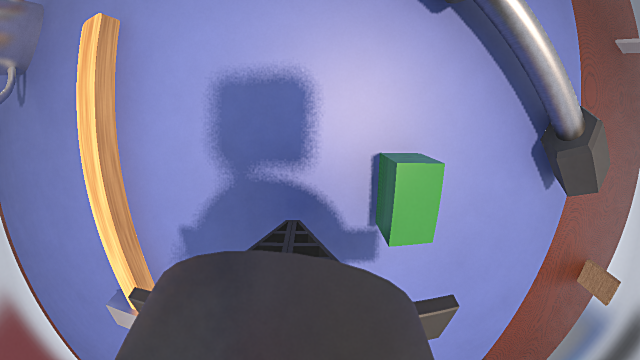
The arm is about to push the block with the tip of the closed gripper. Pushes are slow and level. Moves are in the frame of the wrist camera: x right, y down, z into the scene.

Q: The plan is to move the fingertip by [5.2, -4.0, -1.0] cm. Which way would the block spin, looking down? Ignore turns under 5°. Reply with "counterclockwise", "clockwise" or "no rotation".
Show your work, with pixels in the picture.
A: The push goes from [293, 233] to [411, 144].
In the picture, it goes mostly right.
The center of mass is at [406, 196].
The push's line passes above the center of mass.
Pushing right, above the center of mass, turns it clockwise.
Answer: clockwise
